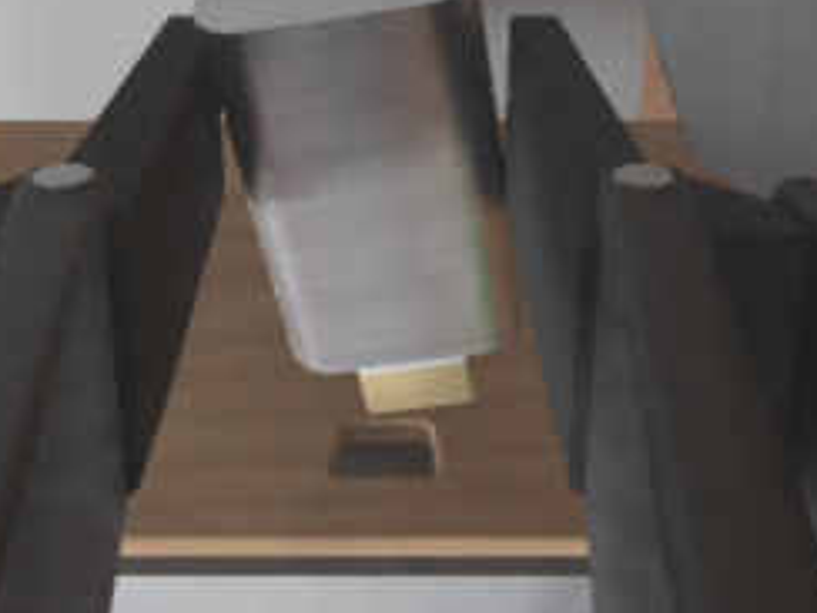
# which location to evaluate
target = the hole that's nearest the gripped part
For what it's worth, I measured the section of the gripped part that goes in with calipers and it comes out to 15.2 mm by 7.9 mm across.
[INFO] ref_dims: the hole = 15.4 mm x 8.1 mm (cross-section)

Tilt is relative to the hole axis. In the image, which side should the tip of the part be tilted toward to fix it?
Left

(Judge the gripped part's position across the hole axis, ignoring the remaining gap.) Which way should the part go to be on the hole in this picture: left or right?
left

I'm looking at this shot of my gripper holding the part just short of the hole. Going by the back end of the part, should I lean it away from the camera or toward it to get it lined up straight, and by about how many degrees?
Toward the camera, 15°

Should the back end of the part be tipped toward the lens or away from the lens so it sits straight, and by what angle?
Toward the lens, 15°

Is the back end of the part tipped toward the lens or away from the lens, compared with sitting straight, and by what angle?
Away from the lens, 15°

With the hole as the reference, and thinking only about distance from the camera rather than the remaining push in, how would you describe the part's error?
Further from the camera than the target
